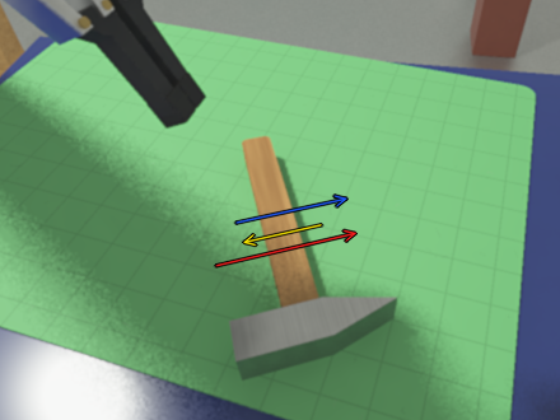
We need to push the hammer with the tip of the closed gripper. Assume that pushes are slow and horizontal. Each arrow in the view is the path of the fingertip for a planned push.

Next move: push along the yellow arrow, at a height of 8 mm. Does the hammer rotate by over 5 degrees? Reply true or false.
true

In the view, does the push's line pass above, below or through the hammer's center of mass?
Above it

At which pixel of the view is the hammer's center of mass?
[299, 320]

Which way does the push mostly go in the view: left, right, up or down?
left
